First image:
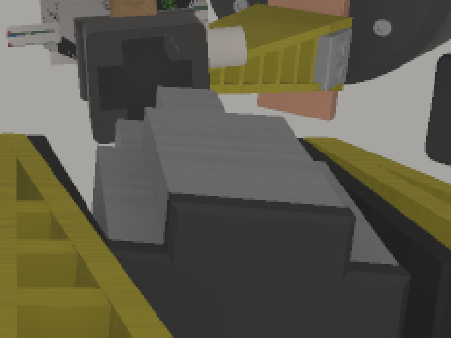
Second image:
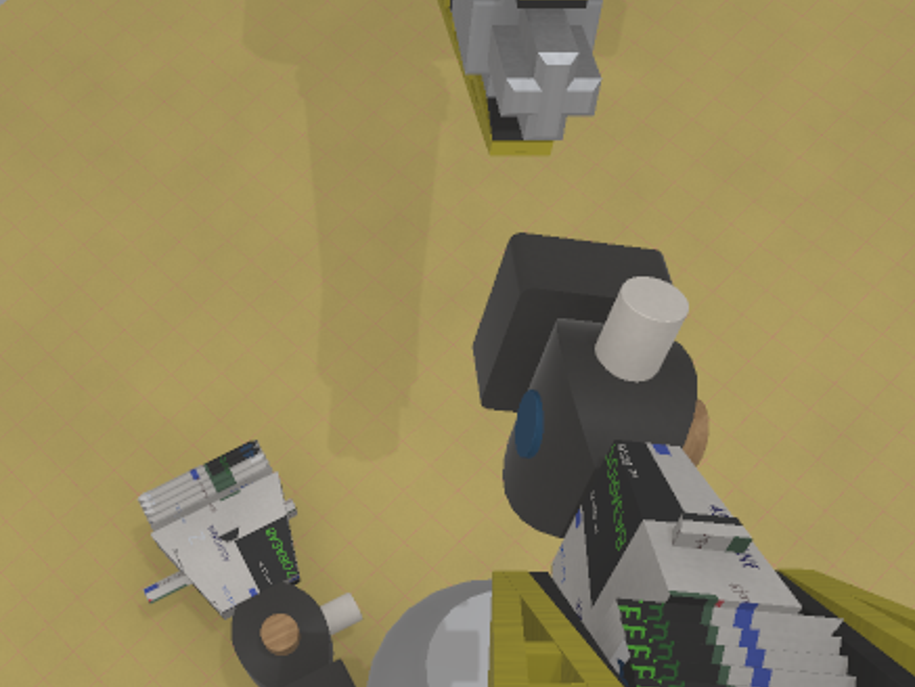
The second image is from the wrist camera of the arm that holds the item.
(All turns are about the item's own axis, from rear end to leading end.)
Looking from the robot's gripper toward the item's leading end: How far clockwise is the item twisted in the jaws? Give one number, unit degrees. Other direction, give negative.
8

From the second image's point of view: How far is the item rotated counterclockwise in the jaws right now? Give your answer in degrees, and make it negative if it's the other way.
-8

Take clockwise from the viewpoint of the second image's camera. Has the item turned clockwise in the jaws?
yes
